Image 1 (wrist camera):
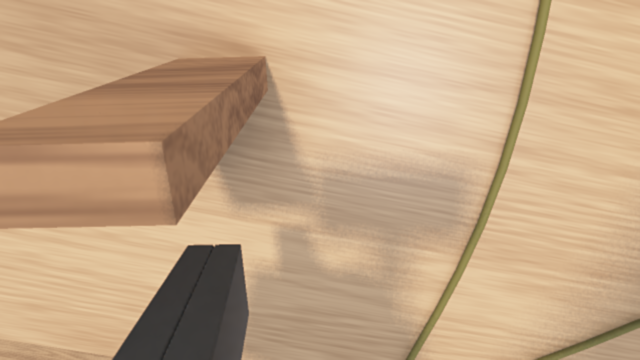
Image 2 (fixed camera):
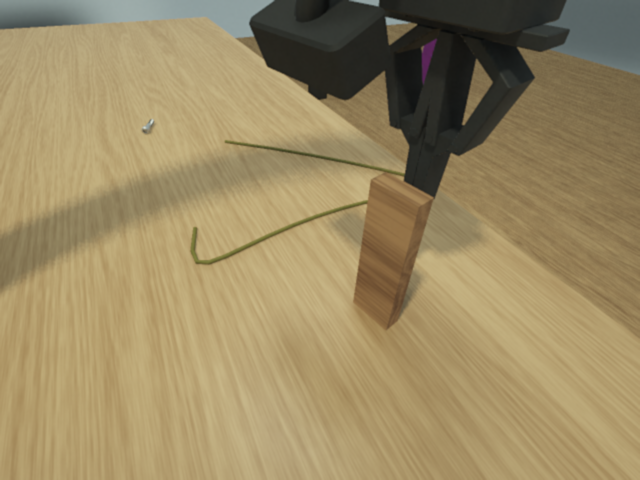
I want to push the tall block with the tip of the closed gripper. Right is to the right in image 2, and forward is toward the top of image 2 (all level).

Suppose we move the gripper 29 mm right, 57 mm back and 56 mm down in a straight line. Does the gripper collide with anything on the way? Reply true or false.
false
